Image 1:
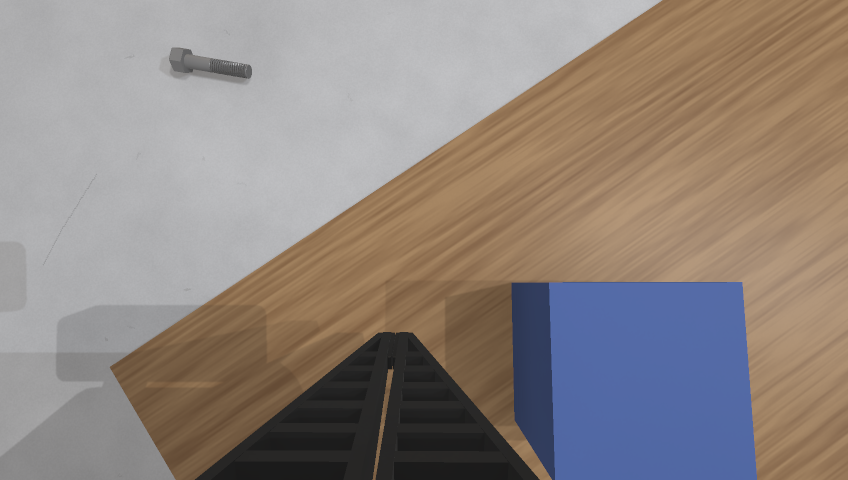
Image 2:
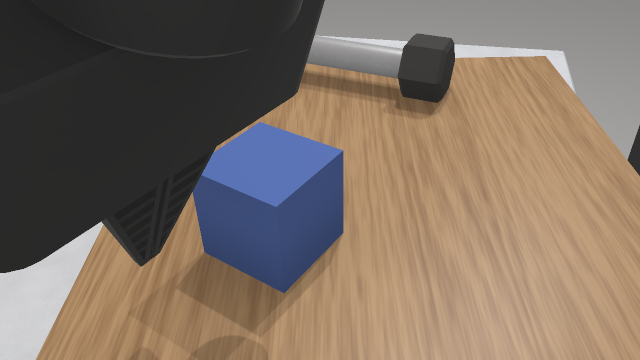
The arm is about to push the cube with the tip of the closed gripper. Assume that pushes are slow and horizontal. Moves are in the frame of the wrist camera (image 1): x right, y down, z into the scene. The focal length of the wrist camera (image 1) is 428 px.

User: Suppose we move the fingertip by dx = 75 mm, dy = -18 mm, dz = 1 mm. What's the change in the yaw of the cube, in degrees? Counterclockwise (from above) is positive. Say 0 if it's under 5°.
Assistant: -44

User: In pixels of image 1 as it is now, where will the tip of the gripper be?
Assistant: (629, 283)

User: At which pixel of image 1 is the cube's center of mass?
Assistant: (609, 362)

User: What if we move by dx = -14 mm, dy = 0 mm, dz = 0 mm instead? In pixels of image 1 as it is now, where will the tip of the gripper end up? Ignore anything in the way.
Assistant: (352, 338)

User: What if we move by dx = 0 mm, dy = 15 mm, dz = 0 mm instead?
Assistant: (395, 385)

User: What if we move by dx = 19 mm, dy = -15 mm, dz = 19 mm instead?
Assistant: (451, 283)
